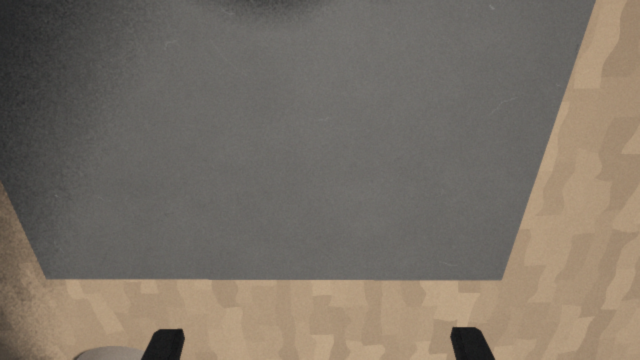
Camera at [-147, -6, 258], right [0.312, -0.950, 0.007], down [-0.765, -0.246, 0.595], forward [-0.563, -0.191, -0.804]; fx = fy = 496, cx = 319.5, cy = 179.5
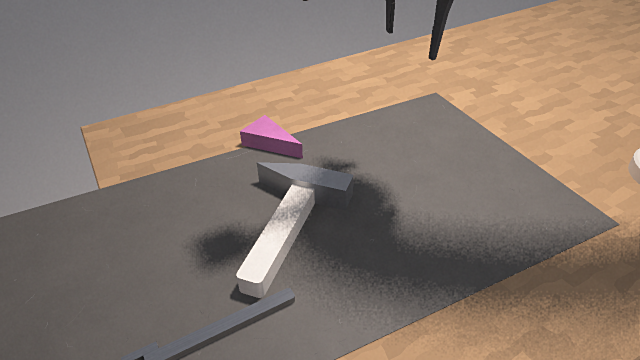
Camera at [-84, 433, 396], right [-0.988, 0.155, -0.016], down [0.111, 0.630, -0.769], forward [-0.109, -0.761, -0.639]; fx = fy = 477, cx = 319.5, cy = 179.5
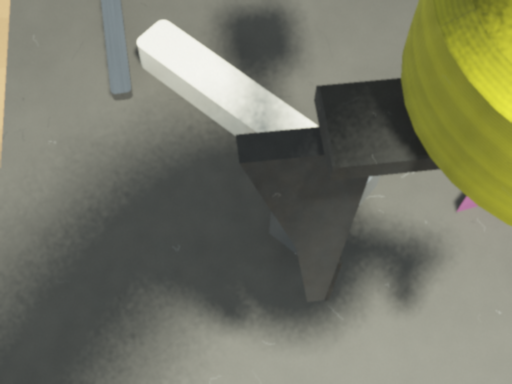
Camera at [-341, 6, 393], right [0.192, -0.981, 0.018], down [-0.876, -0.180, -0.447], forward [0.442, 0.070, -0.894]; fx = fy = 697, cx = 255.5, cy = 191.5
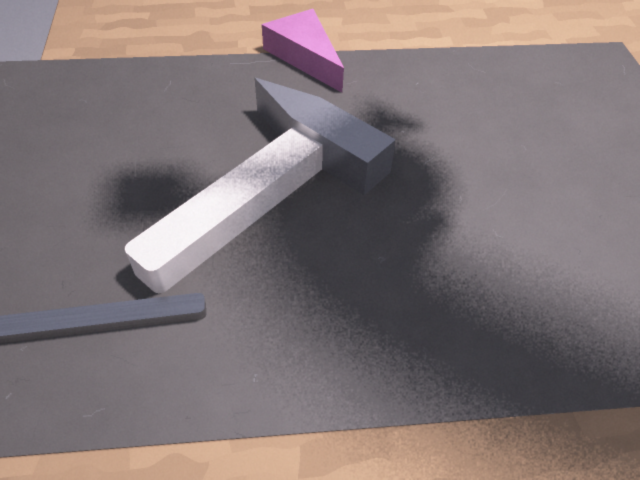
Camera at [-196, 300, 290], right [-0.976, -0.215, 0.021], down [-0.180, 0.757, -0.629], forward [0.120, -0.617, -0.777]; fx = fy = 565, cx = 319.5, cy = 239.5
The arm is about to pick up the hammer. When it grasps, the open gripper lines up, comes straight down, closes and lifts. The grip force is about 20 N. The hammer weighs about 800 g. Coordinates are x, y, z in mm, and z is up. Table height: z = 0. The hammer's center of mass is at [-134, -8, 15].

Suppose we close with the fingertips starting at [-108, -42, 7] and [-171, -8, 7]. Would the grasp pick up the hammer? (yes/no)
no
